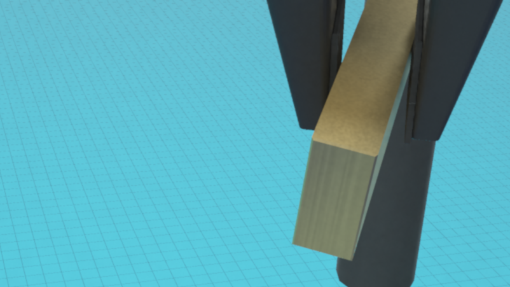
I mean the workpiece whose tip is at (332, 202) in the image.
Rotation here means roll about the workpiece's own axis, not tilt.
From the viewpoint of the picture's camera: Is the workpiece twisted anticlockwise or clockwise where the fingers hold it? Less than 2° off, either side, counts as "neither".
clockwise
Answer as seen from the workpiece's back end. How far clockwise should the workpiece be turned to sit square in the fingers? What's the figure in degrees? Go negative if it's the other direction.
+7
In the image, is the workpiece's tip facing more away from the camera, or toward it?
toward
